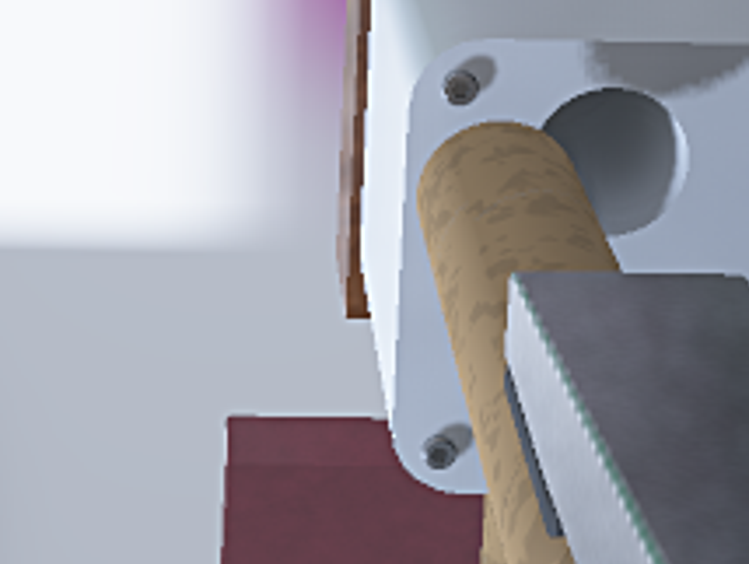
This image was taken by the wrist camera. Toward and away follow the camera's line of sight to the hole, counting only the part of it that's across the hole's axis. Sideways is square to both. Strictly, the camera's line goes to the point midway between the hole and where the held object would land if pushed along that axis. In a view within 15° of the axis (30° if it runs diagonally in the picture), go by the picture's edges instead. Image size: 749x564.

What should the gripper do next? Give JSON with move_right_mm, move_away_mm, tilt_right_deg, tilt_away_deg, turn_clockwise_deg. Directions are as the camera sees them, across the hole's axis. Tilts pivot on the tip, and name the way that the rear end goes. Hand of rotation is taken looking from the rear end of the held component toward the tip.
{"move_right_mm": 12.4, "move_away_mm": 5.9, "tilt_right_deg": 0, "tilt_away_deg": 0, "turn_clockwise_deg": 0}

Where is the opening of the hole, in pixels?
x=608, y=163

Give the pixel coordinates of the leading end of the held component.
x=495, y=190

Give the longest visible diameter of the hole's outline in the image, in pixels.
160 px

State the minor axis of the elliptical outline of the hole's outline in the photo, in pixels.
146 px

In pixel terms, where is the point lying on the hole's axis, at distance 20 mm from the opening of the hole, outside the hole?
x=645, y=234

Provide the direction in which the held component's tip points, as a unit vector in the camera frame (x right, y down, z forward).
[-0.02, -0.27, 0.96]

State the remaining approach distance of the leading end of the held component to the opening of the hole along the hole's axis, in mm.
9 mm

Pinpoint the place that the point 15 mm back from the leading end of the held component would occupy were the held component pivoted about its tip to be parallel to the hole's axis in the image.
x=515, y=247

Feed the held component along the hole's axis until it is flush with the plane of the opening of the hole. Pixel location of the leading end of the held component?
x=484, y=161

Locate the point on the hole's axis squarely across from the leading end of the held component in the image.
x=624, y=192
